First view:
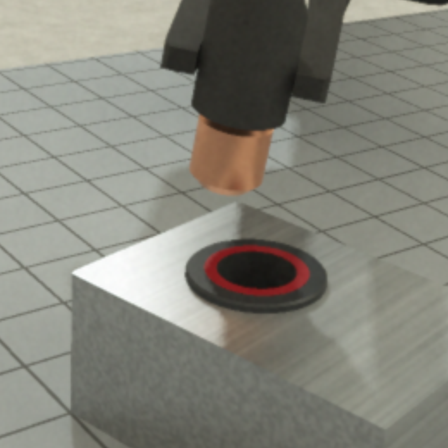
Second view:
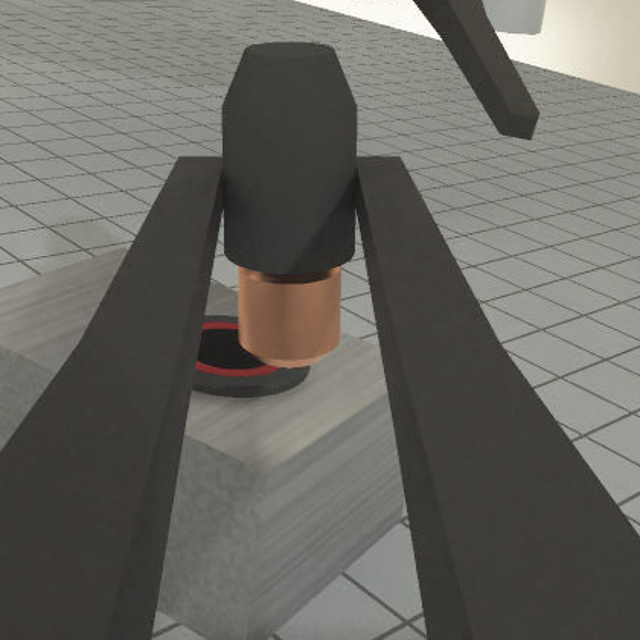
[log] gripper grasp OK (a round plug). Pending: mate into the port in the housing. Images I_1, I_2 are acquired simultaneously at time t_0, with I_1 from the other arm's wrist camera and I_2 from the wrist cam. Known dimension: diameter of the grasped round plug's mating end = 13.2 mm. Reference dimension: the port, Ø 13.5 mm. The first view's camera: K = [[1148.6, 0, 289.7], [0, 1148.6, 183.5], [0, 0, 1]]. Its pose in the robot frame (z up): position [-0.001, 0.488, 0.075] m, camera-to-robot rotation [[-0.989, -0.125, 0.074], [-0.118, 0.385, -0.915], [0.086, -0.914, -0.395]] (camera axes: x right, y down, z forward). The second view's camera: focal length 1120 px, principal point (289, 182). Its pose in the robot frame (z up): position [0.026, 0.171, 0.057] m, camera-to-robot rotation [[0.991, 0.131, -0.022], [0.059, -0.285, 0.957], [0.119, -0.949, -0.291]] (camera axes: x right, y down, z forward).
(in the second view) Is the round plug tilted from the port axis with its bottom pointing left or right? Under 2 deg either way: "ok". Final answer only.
right
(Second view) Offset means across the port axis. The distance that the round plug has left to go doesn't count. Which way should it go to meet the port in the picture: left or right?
Left
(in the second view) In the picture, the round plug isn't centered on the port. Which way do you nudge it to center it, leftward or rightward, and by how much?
Leftward, 8 mm
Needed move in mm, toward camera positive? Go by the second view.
-16 mm
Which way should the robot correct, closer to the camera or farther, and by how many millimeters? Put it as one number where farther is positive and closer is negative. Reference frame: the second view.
+16 mm
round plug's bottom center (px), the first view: (223, 183)
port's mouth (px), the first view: (256, 269)
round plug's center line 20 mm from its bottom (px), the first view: (245, 78)
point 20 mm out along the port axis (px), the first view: (266, 158)
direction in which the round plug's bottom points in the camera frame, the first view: [-0.20, 0.89, 0.40]
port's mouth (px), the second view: (229, 348)
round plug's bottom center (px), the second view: (289, 351)
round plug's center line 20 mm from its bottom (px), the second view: (289, 205)
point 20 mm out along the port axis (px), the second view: (244, 219)
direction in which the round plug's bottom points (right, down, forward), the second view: [0.00, 0.96, 0.29]
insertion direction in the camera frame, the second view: [-0.12, 0.95, 0.29]
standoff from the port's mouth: 8 mm
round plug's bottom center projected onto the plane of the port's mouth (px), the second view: (282, 406)
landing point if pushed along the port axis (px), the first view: (221, 224)
